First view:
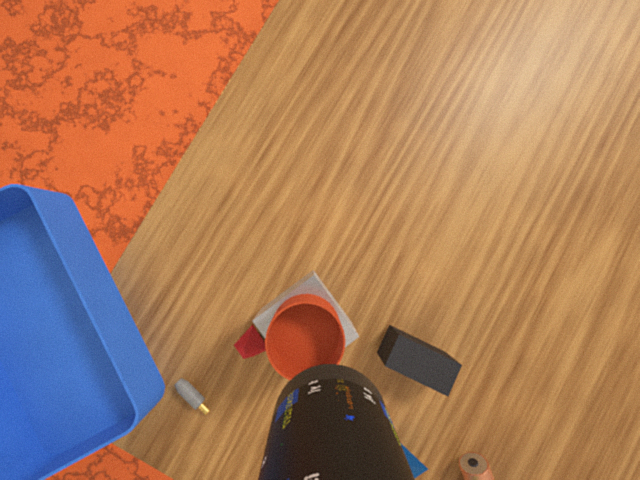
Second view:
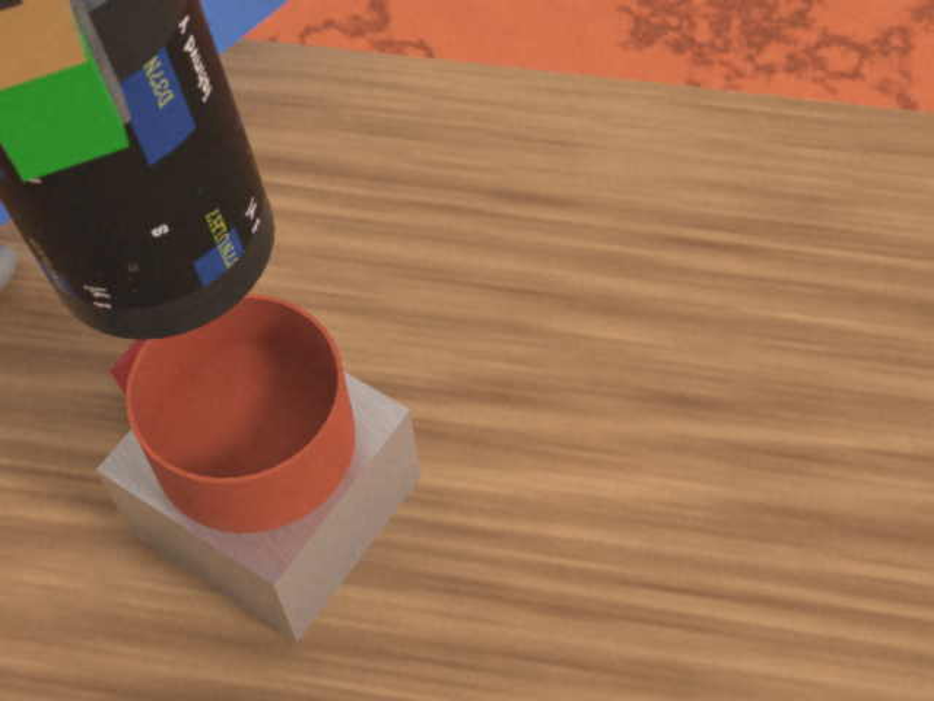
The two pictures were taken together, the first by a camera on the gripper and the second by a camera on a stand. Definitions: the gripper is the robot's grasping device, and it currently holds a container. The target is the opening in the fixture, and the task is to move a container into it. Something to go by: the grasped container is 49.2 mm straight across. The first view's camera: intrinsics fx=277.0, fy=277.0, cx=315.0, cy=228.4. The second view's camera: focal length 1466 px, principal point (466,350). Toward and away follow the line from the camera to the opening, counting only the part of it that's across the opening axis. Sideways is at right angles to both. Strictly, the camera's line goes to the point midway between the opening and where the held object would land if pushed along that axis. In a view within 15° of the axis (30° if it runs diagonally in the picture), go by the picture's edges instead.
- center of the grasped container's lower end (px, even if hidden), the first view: (329,417)
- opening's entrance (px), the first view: (305,342)
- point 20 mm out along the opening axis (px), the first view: (305,353)
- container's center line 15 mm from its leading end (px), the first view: (331,444)
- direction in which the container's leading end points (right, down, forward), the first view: [0.00, 0.00, 1.00]
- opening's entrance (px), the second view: (234,384)
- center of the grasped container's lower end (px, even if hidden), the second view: (164,248)
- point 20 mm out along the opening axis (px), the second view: (220,345)
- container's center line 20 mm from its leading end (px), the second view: (138,191)
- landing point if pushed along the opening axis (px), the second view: (231,425)
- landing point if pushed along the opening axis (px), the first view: (321,347)

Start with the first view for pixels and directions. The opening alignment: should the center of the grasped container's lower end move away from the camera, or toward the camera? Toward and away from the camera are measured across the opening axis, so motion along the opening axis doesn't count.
toward

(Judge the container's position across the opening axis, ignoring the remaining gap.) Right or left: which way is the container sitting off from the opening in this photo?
right

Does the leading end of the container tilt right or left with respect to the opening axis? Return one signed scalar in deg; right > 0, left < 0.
+1

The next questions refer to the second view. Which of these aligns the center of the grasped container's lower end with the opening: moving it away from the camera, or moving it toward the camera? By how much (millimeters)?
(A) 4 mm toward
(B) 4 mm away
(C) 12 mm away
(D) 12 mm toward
C
